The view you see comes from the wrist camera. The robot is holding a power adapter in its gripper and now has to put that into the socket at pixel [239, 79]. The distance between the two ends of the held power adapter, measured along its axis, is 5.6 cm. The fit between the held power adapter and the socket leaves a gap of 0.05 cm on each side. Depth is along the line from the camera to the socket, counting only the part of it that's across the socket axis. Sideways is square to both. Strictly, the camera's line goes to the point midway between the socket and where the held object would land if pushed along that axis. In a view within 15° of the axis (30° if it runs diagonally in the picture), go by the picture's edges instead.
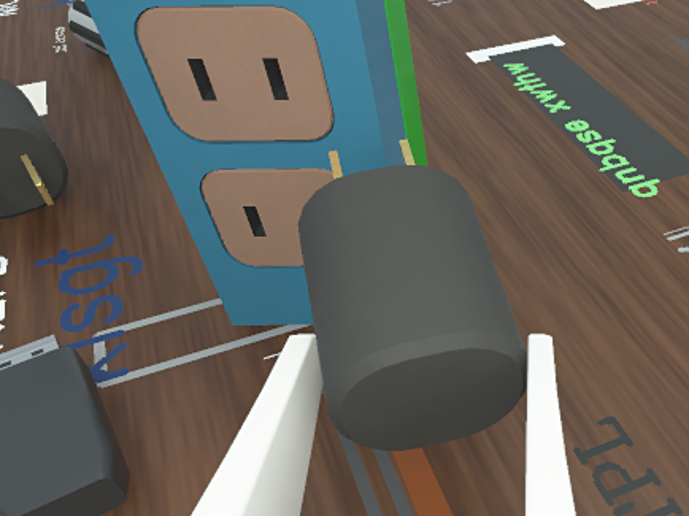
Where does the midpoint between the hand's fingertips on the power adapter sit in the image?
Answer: x=425, y=349
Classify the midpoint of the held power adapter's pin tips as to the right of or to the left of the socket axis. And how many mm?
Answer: 25 mm right
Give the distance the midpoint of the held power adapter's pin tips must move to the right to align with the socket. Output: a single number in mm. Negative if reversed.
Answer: -25
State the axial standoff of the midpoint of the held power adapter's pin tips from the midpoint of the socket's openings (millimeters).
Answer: 4
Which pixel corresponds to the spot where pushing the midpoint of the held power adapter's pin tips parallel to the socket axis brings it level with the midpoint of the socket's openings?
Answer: x=374, y=146
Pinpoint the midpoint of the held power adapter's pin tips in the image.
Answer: x=370, y=158
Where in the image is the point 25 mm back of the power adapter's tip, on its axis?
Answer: x=395, y=252
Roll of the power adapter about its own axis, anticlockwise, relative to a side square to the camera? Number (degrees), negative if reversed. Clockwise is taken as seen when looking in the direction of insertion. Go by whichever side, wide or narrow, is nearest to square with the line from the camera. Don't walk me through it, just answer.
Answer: -2
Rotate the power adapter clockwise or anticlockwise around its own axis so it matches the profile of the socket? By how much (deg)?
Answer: 1° anticlockwise
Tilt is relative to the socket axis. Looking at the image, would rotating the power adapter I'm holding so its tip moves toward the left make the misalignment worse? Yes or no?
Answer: Yes
